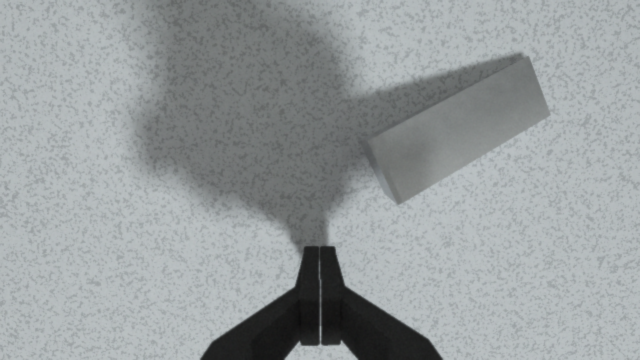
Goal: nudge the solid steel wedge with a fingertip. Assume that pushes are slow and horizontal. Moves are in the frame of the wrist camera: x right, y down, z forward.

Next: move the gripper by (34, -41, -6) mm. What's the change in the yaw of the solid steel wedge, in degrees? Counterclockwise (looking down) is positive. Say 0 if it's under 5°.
0

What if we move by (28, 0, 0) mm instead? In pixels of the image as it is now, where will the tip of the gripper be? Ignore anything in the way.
(390, 264)

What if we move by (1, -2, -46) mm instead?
(322, 316)
